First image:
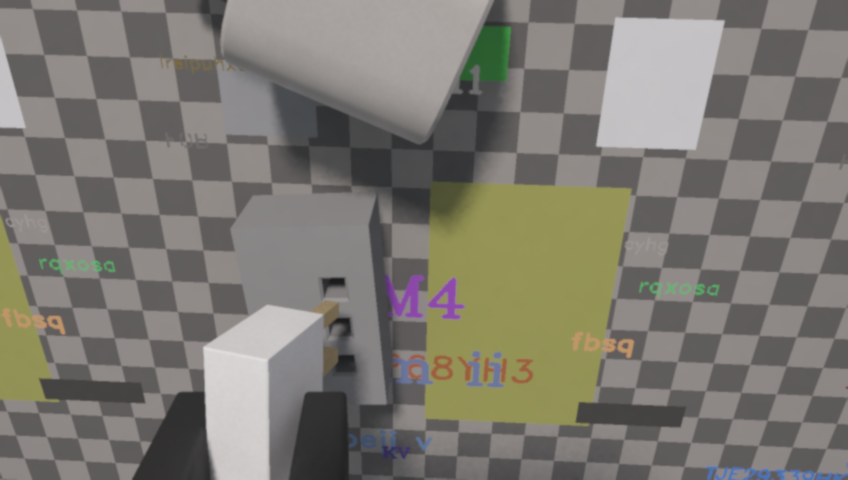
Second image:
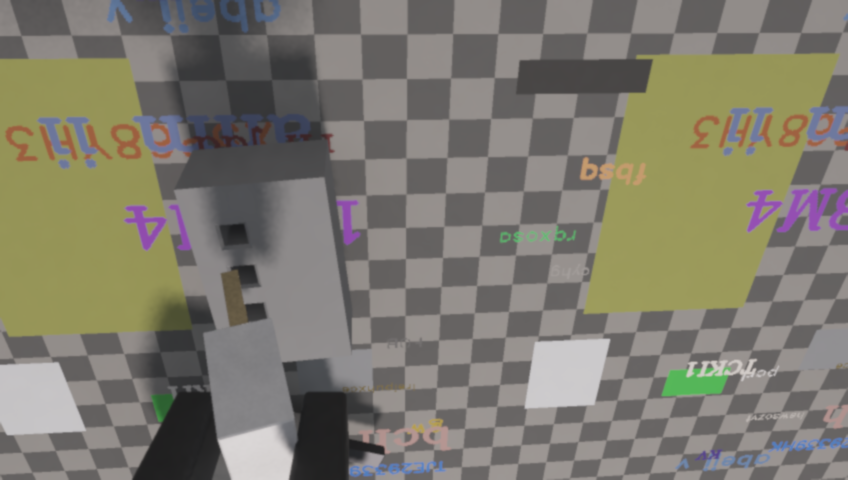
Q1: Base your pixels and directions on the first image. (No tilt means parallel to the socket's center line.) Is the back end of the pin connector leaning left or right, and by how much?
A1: Left, 17°
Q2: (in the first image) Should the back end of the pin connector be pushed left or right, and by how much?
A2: Right, 17°
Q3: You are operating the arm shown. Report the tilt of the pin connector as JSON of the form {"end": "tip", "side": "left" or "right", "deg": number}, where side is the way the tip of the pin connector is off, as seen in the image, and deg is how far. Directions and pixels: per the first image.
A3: {"end": "tip", "side": "right", "deg": 17}
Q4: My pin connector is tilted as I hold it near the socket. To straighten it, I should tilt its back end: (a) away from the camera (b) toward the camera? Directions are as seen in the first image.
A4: a
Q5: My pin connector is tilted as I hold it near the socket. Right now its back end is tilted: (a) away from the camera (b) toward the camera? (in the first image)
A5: b
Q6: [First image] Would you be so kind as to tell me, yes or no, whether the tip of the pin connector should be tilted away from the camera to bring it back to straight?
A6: No
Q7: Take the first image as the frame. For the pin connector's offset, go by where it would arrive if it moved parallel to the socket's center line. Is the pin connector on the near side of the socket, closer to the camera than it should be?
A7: Yes
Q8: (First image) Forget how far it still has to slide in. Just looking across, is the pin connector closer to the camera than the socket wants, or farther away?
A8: closer
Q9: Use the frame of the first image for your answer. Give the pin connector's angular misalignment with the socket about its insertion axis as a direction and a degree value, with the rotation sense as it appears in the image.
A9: clockwise 4 deg
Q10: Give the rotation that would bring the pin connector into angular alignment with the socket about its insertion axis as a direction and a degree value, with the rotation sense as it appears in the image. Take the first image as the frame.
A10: anticlockwise 4 deg
